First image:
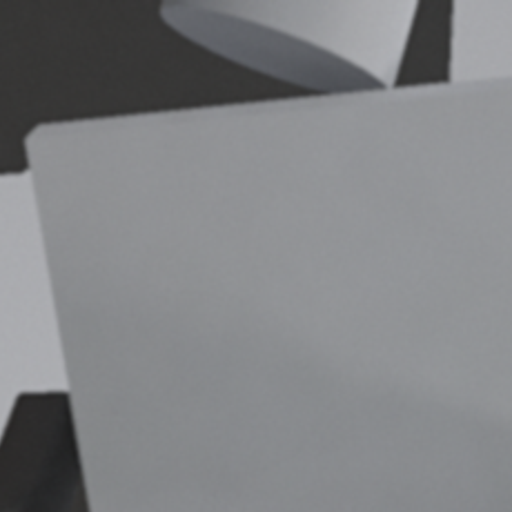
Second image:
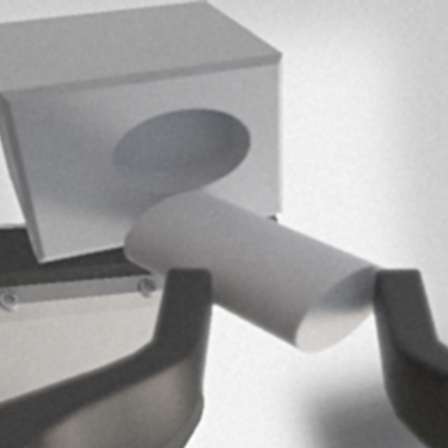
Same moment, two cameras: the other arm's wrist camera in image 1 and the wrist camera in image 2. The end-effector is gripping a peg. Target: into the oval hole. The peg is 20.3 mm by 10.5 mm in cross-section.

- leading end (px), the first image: [277, 55]
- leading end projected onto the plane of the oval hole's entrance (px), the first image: [285, 109]
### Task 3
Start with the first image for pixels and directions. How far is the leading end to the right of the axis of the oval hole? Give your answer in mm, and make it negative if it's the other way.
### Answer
-2
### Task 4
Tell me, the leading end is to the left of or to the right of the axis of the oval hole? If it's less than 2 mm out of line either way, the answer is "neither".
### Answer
neither
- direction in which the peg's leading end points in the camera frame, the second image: [-0.73, -0.43, 0.54]
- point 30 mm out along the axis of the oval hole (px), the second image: [251, 234]
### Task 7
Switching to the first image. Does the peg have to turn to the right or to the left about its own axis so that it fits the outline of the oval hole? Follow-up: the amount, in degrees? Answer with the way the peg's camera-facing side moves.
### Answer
0°
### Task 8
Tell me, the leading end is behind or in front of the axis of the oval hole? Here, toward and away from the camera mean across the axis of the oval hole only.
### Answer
in front
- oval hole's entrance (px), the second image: [183, 151]
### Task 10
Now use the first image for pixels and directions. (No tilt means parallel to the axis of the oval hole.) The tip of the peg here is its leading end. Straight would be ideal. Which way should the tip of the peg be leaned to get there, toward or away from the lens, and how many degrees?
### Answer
Away from the lens, 6°
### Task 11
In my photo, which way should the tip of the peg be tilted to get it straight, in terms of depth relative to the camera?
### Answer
Away from the camera
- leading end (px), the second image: [172, 227]
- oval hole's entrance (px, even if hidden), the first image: [305, 133]
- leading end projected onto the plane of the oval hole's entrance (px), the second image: [165, 215]
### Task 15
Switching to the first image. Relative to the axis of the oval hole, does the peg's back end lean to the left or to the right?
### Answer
right
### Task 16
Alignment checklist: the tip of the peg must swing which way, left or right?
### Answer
right
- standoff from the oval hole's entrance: 4 mm
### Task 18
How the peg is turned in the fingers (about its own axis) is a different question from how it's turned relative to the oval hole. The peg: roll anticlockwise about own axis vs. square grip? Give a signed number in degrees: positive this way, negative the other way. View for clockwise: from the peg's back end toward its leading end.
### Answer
0
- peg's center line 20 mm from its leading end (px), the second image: [261, 269]
